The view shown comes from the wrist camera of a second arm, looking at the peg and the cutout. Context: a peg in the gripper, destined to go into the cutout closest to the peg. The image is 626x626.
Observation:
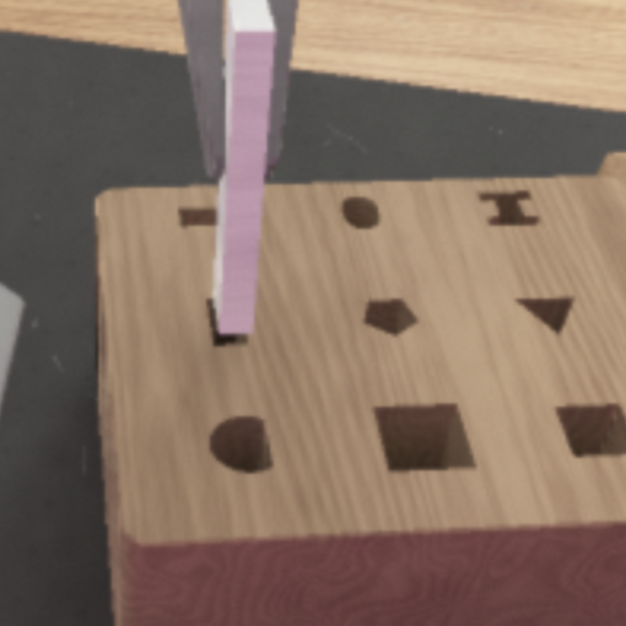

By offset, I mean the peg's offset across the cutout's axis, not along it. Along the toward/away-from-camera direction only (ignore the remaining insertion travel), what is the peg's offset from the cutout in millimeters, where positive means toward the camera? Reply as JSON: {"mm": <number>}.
{"mm": 6}

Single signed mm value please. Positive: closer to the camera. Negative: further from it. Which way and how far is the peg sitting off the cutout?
6

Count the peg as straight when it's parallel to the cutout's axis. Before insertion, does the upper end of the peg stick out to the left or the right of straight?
left

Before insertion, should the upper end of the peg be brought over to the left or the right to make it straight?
right

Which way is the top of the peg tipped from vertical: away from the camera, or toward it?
away

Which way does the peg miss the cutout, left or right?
right

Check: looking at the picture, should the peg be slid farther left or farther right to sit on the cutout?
Farther left

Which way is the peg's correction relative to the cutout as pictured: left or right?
Left
